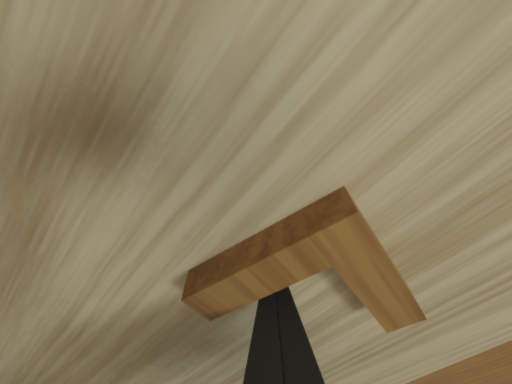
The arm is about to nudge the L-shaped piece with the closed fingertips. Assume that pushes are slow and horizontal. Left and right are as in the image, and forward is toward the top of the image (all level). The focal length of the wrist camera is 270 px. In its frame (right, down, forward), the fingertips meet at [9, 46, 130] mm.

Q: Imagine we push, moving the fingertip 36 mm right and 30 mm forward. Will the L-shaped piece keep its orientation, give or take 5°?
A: Yes.
